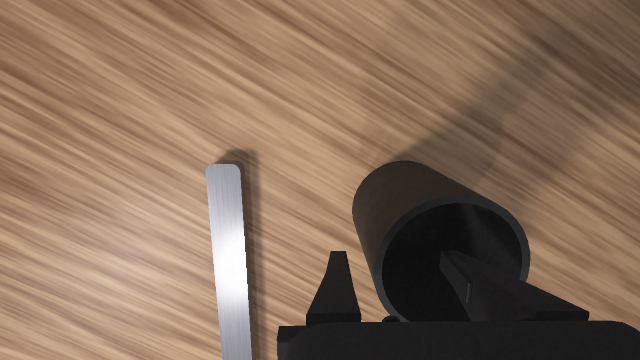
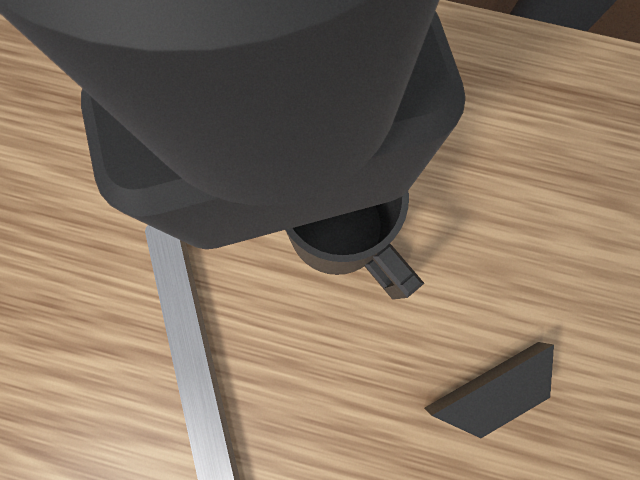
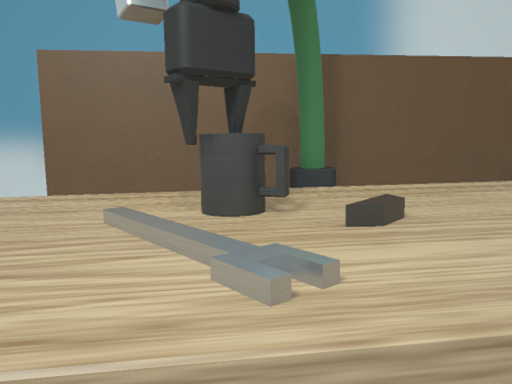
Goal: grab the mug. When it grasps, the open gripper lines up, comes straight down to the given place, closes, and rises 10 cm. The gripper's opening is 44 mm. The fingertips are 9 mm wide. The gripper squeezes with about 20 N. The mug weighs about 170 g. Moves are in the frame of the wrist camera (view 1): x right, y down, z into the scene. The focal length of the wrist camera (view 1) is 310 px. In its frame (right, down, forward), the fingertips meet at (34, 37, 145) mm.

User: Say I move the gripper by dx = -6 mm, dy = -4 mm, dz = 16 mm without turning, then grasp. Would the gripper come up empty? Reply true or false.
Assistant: false

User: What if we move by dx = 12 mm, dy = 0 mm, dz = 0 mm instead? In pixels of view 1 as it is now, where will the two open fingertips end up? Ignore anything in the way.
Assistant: (372, 260) and (466, 259)

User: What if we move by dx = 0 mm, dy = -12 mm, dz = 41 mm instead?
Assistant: (340, 222) and (413, 222)
